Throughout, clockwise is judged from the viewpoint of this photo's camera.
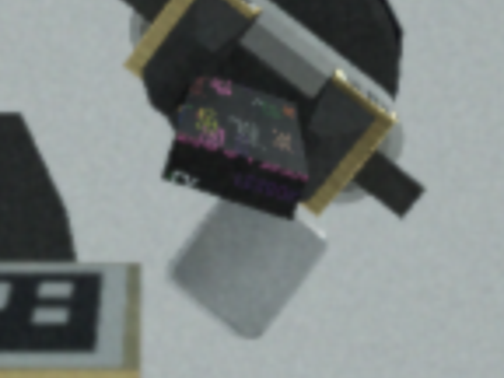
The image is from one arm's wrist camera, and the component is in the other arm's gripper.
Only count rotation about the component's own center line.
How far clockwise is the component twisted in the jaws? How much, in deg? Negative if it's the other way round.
-20
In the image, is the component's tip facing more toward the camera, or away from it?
toward
